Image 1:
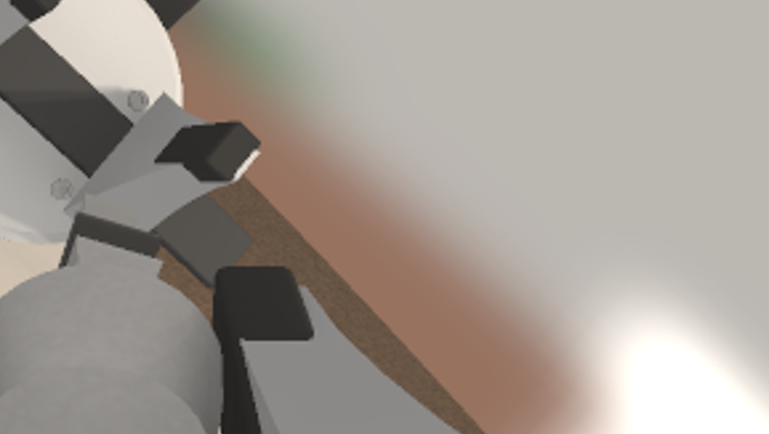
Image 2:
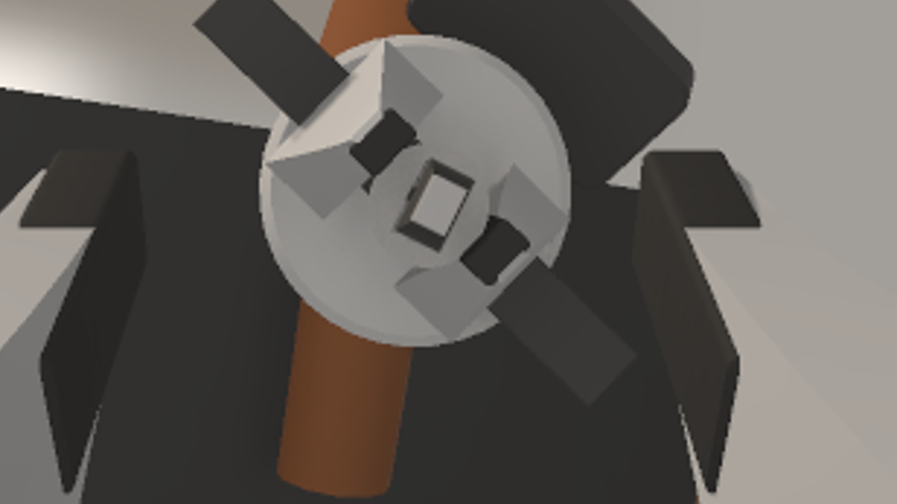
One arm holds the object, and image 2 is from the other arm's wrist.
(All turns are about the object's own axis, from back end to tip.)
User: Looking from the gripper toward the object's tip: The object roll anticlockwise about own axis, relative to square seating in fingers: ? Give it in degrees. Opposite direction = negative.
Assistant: -17

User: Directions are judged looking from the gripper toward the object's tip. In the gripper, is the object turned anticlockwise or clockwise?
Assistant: Clockwise

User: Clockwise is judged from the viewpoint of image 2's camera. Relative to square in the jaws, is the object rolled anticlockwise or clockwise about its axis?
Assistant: Anticlockwise

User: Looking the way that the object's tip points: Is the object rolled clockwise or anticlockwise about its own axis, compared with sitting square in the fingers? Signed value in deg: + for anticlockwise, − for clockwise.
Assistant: -17
